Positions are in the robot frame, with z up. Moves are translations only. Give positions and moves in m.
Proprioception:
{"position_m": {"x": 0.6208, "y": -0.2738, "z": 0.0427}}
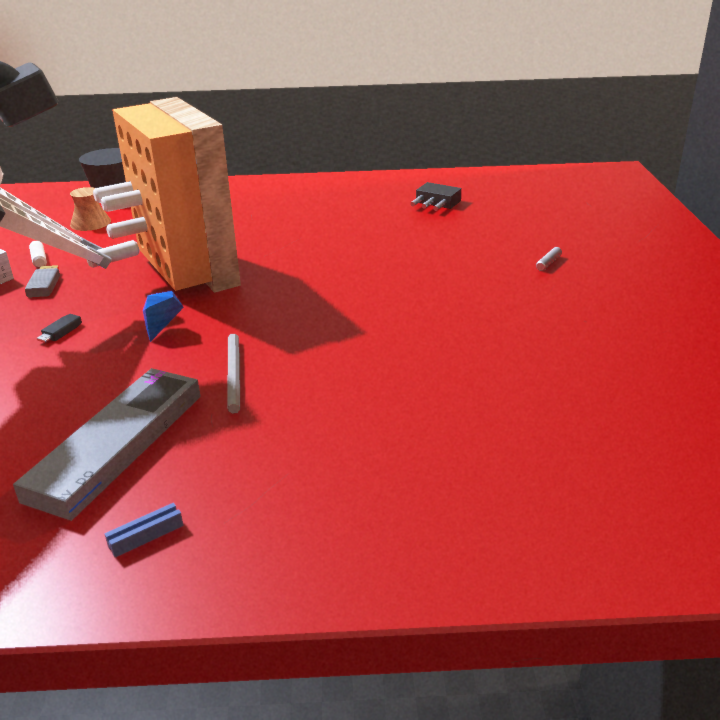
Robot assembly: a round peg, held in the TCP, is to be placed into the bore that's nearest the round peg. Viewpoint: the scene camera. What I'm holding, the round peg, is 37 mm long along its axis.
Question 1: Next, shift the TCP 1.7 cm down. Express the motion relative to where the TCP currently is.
{"x": 0.0000, "y": 0.0000, "z": -0.0170}
